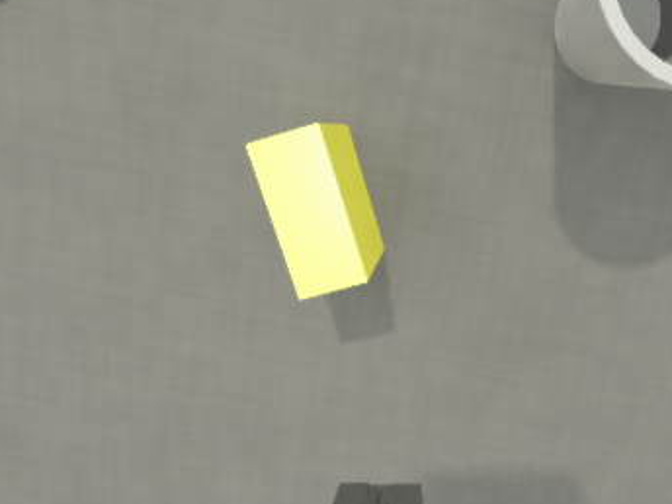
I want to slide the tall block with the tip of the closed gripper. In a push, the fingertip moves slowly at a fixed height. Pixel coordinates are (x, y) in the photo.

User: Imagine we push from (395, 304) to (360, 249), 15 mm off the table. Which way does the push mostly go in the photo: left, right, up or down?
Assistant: up

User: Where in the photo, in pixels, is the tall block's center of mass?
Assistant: (325, 204)

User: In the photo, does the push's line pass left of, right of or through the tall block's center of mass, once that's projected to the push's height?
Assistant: Through it

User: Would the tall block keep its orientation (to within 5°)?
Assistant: Yes.
